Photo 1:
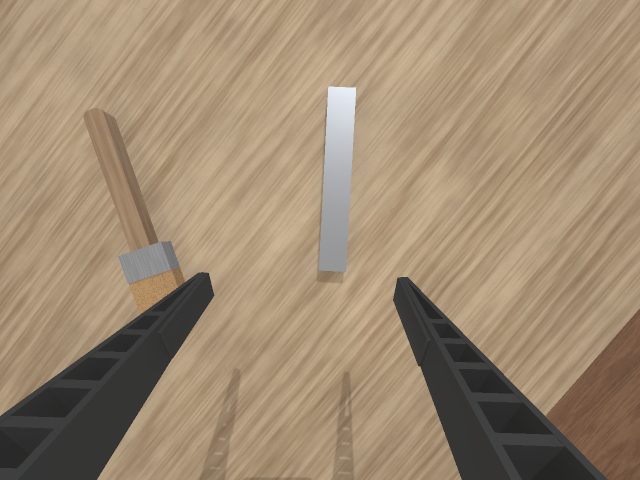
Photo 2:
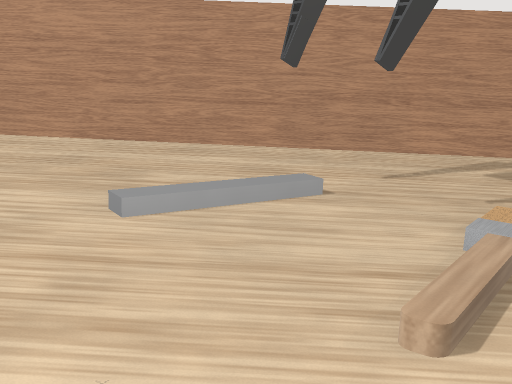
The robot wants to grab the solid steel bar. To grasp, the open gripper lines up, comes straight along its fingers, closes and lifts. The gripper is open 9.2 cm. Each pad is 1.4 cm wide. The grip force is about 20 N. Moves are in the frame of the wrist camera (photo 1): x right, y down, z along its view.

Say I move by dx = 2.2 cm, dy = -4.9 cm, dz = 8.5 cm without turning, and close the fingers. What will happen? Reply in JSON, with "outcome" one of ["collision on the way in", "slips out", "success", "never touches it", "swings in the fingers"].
{"outcome": "success"}

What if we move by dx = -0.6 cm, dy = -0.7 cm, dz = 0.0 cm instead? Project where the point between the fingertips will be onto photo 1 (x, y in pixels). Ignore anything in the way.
(290, 272)

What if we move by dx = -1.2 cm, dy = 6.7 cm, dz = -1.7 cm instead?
(271, 451)

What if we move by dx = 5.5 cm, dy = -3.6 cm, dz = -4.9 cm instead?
(481, 195)
